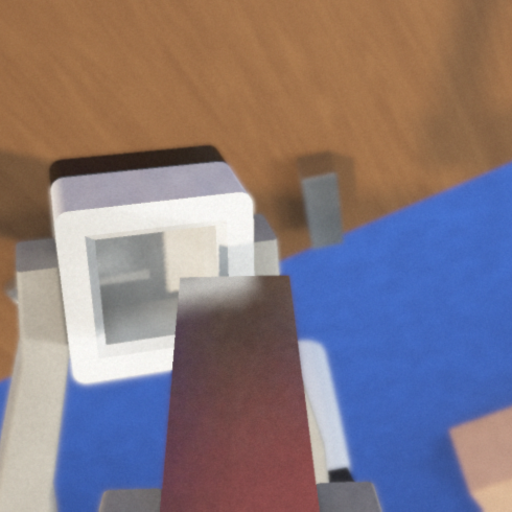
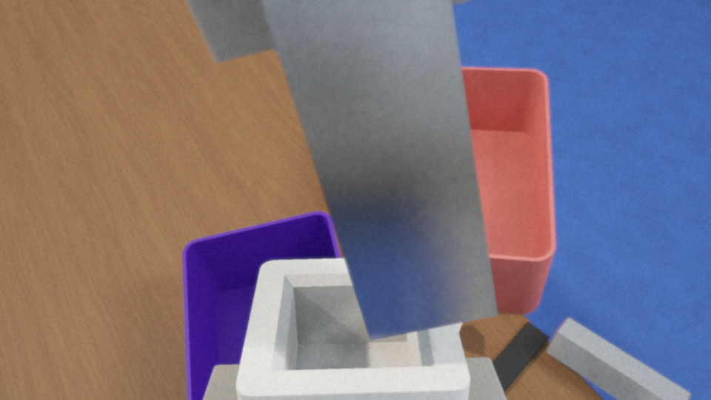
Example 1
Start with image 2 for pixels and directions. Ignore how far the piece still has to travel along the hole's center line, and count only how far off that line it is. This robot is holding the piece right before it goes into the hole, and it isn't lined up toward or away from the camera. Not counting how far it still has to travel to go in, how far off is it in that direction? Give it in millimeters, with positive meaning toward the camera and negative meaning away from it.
+3.0 mm

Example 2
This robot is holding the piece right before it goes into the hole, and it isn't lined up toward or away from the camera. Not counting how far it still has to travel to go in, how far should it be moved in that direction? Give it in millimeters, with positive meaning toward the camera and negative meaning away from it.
-3.0 mm

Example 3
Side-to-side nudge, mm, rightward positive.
-14.3 mm

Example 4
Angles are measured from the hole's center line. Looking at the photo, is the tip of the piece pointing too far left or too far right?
It's pointing too far right.

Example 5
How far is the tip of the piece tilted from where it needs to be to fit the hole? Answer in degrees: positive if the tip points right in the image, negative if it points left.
+12°

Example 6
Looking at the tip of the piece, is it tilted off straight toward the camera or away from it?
Away

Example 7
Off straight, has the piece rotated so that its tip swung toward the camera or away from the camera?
Away from the camera
